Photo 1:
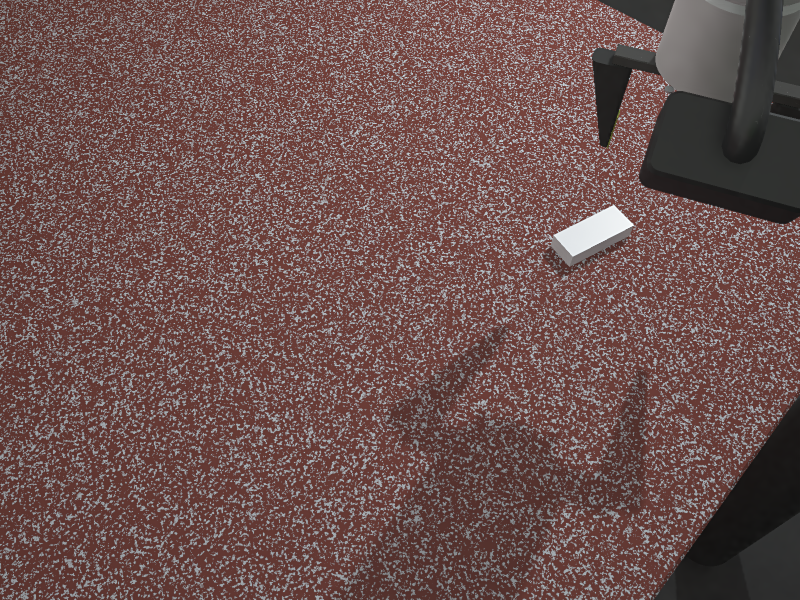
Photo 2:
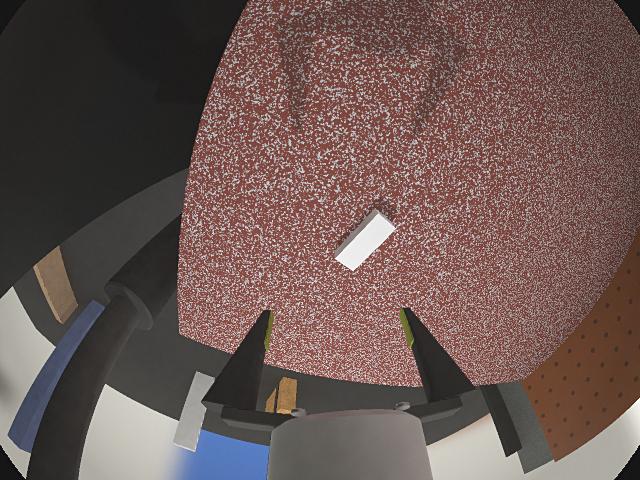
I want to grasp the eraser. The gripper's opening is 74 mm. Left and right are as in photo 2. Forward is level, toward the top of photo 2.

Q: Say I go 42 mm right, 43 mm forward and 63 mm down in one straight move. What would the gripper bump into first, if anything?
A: Nothing
